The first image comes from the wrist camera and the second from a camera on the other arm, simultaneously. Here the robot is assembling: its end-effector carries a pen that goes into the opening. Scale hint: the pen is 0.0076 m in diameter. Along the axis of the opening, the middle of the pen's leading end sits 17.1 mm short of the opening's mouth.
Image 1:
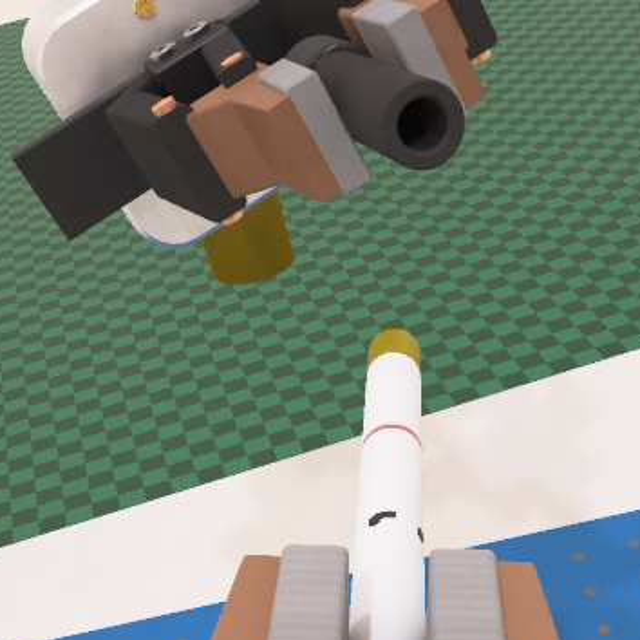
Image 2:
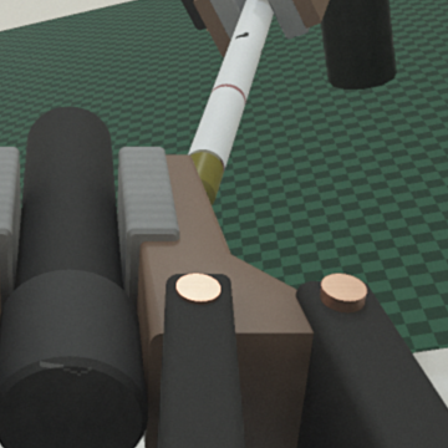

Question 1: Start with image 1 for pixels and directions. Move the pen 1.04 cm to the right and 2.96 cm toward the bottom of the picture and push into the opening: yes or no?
No. That move goes the wrong way. Swing the pen's rear end 18° to the right and 4° toward the top of the picture, pivoting on its leading end. Move the pen 1.04 cm to the right and 2.96 cm toward the top of the picture. Then guide it straight in.
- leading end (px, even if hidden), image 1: x=394, y=350
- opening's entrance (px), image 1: x=424, y=125
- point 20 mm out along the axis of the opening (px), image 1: x=470, y=145
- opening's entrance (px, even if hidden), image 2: x=69, y=143
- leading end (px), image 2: x=194, y=197
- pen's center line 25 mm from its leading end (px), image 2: x=218, y=126
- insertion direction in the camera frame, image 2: [0.00, 0.45, -0.89]
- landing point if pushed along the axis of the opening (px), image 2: x=205, y=250
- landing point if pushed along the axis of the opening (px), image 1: x=361, y=320
